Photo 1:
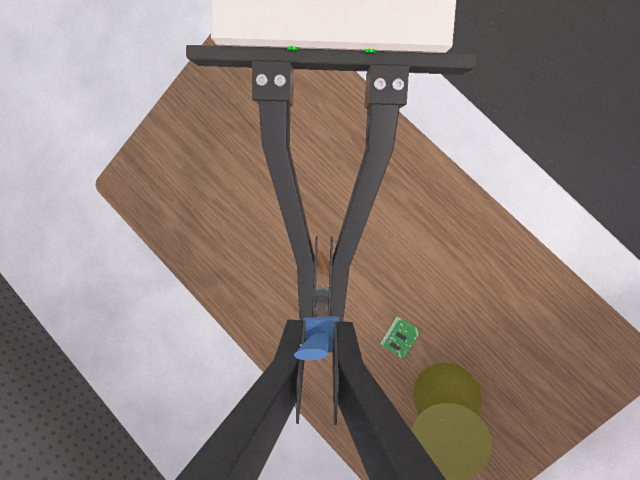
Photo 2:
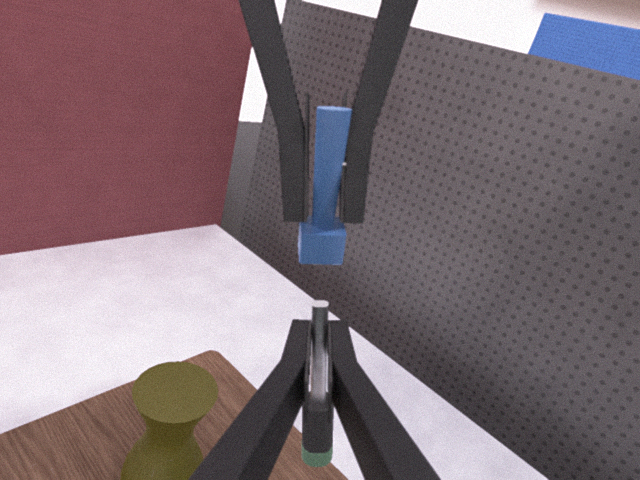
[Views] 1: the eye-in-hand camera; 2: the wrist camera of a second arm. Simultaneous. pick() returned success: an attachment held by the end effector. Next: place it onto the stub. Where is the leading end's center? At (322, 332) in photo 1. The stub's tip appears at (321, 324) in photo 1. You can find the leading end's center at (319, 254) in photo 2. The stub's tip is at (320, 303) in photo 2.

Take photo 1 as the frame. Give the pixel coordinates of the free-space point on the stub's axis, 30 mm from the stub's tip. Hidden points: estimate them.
(320, 340)
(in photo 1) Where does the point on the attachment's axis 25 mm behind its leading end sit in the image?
(317, 341)
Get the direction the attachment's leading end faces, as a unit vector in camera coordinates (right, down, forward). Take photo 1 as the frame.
[0.07, 0.07, 0.99]
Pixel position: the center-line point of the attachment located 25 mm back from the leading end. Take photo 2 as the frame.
(326, 191)
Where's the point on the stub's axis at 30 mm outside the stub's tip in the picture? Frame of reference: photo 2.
(321, 233)
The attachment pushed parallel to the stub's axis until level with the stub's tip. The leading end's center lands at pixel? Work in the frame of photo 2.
(318, 306)
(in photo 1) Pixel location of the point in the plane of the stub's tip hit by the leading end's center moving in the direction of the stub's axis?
(322, 321)
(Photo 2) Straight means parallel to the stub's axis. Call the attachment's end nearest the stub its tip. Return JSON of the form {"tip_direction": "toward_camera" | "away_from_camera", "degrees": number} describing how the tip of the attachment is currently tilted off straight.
{"tip_direction": "away_from_camera", "degrees": 6}
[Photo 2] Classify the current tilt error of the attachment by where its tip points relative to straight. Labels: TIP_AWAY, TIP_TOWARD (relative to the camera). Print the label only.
TIP_AWAY
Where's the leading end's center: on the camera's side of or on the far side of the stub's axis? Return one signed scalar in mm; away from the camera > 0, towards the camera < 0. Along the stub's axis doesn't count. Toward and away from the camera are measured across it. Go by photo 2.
-2
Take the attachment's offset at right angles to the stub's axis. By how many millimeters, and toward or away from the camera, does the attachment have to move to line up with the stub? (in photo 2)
2 mm away from the camera.
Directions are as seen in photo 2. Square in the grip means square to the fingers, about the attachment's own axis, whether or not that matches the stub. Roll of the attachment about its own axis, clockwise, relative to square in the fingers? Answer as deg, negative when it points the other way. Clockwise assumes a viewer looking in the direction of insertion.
-5
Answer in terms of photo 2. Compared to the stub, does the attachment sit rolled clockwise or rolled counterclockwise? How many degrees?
5° counterclockwise
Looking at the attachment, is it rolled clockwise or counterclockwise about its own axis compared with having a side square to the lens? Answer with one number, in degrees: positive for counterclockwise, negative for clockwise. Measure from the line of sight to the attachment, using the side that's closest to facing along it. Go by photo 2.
7
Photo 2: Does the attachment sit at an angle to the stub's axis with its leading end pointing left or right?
Left
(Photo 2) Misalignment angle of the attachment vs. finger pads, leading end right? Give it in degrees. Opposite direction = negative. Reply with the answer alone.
-4
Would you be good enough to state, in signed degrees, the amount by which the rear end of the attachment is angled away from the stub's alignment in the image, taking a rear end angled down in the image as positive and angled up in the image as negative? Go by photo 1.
-6°
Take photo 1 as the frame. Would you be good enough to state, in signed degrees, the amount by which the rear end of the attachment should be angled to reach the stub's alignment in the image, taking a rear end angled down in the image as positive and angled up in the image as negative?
+6°
